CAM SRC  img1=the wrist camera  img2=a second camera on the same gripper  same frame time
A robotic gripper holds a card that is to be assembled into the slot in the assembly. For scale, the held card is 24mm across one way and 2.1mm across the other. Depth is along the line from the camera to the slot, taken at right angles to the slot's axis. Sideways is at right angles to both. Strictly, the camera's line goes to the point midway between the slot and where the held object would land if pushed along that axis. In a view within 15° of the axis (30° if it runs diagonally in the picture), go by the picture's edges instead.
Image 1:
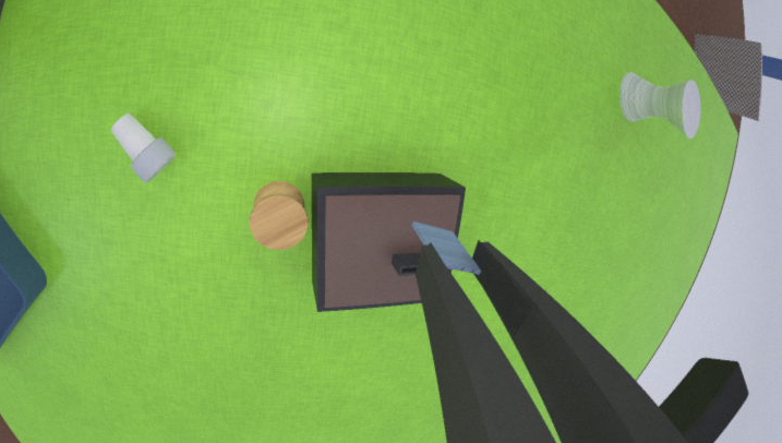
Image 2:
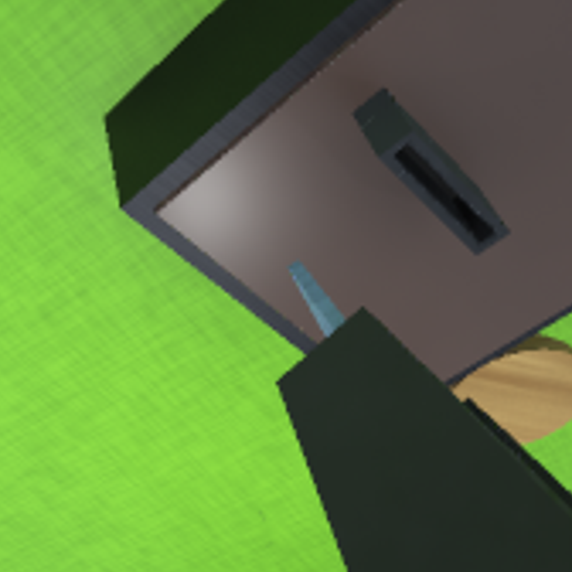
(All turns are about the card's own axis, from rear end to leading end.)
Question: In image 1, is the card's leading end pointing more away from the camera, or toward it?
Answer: away

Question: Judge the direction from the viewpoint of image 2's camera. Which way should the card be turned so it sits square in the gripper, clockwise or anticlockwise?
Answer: anticlockwise

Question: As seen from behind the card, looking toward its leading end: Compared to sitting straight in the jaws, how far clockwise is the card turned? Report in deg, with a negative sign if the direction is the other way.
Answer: 16

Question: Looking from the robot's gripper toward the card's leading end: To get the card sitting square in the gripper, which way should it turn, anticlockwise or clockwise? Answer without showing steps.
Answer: anticlockwise
